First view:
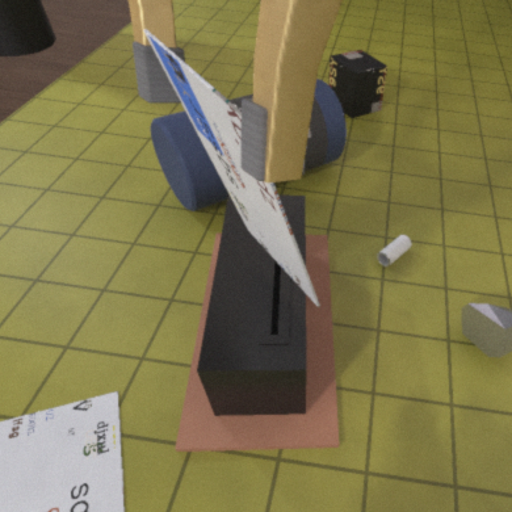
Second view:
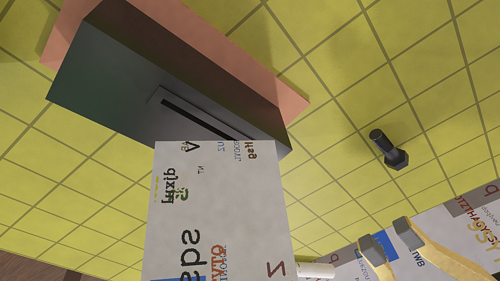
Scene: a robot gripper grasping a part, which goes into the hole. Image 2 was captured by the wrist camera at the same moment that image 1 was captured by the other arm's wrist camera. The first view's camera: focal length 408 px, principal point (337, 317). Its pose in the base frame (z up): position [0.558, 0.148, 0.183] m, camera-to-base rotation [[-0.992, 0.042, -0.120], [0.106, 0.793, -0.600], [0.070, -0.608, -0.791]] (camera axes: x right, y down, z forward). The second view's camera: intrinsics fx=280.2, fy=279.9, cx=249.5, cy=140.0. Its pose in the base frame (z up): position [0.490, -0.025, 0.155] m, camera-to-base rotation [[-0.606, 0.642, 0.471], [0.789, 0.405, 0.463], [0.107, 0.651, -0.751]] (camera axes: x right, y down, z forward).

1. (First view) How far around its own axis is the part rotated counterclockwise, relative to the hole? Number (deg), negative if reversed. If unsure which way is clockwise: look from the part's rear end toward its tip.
35

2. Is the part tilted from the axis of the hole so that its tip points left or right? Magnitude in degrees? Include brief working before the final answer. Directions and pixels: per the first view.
Tip at (282, 266)
50 mm back along its center line: (241, 179)
If it were straight, that would be at (276, 159)
The difference has a component of 35.8 px left
At about 3.1 px/mm, that's 35.8 / 3.1 = 11.5 mm
Its rear end leans asin(11.5 / 50) = 13° that way, so its tip points right
Answer: right, 13°

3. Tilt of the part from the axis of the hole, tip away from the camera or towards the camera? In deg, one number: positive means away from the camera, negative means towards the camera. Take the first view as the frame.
9

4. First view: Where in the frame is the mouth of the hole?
(276, 283)

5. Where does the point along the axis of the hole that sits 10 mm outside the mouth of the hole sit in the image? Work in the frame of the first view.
(275, 267)

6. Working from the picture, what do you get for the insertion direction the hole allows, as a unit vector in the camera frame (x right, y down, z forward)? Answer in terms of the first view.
[-0.07, 0.61, 0.79]

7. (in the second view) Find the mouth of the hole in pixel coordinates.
(213, 129)

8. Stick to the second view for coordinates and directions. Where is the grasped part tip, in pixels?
(216, 140)

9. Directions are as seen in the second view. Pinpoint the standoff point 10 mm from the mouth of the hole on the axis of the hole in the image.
(213, 143)

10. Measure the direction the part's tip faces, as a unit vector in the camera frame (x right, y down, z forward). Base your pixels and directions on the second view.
[-0.09, -0.84, 0.54]

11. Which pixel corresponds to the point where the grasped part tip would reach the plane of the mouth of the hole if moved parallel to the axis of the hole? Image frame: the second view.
(216, 126)

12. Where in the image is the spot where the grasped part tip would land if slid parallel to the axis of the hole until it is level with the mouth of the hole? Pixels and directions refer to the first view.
(282, 283)

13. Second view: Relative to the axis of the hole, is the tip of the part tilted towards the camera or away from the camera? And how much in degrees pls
towards, 16°

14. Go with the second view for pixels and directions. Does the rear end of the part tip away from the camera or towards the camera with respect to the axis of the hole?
away
